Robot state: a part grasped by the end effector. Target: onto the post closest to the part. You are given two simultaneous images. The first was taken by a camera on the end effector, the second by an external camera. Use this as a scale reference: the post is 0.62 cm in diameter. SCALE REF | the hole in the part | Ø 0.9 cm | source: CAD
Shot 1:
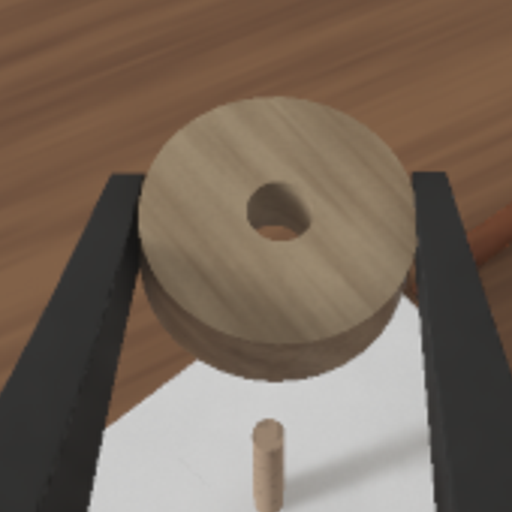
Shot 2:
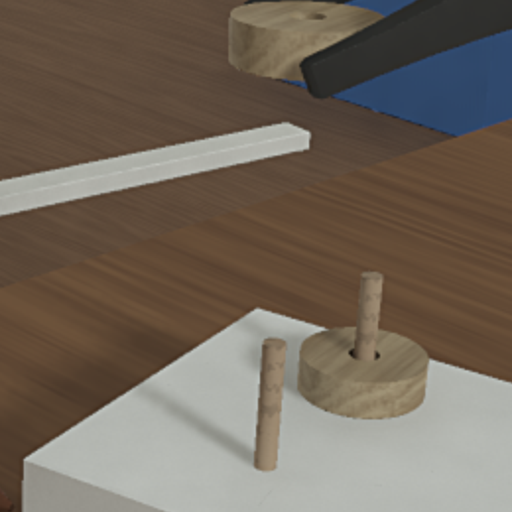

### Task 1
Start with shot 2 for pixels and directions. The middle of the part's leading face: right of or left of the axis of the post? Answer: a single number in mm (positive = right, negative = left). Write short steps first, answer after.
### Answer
Leading end at (305, 63), post at (274, 342)
Gap along the axis ≈ 73.2 mm
Pushed straight on, it lands at (283, 340)
Its miss has a component of 8.8 px right
Scale that way ≈ 3.91 px/mm
Offset = 8.8 / 3.91 = 2.3 mm
Answer: 2.3
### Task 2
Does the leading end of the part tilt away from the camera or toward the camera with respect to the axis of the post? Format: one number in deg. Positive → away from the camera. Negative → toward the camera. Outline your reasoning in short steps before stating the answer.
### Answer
If it were straight, the part would be seen about 74° from end-on
It's seen about 77° from end-on
Its tail end leans 77 - 74 = 3° away from the camera, so its leading end points toward the camera
Answer: -3
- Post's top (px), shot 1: (268, 434)
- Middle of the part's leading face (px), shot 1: (274, 253)
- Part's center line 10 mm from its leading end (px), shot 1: (279, 216)
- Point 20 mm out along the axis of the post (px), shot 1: (268, 390)
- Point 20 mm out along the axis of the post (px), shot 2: (280, 270)
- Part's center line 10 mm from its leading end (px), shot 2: (307, 22)
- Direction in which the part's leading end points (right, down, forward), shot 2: [-0.03, 0.93, 0.37]
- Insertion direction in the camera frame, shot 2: [-0.06, 0.91, 0.42]
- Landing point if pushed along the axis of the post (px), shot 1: (272, 449)
